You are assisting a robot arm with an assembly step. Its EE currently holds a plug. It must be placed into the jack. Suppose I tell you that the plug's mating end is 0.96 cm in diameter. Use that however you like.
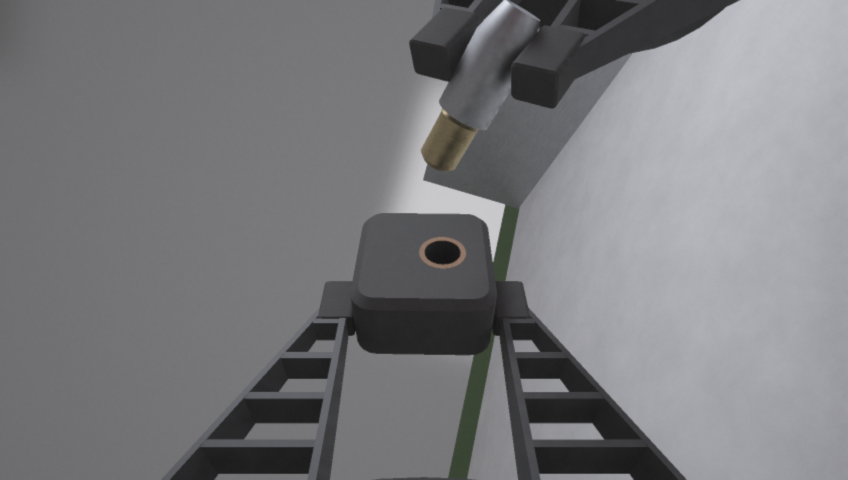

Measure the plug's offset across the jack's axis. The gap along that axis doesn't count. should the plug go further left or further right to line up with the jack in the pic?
further right
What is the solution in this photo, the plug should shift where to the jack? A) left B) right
B
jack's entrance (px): (442, 252)
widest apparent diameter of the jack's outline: 36 px
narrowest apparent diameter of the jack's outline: 24 px
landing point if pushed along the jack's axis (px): (433, 250)
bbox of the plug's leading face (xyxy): [423, 155, 447, 171]
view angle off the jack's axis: 48°
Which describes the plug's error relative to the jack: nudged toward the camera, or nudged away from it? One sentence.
It's nudged away from the camera.
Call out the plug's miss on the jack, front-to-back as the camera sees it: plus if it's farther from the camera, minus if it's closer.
+0.7 mm
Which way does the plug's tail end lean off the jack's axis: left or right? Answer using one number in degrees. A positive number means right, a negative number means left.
26
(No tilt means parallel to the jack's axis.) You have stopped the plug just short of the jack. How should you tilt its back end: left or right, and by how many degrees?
Left, 26°
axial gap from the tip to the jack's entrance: 28.9 mm
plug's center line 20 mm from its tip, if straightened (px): (436, 84)
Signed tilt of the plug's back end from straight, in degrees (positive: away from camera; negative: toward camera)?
+6°
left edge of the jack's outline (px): (424, 251)
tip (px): (435, 163)
